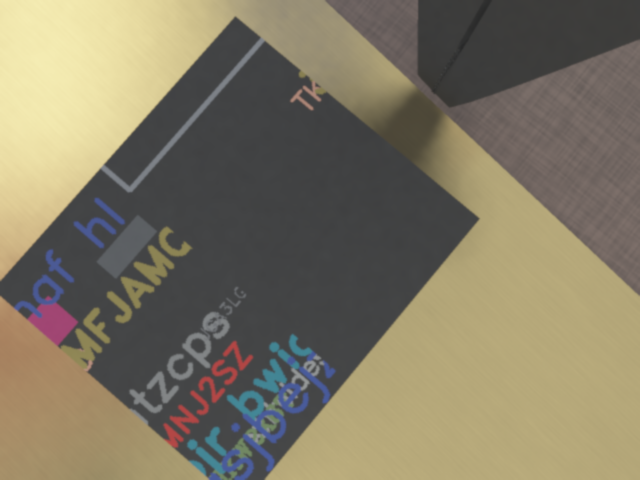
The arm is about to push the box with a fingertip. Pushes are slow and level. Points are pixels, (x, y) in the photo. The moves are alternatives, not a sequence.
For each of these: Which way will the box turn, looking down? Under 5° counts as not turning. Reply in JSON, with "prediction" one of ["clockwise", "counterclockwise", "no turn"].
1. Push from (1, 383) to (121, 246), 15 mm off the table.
{"prediction": "clockwise"}
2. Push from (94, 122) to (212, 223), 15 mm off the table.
{"prediction": "no turn"}
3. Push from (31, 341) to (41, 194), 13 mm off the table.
{"prediction": "clockwise"}
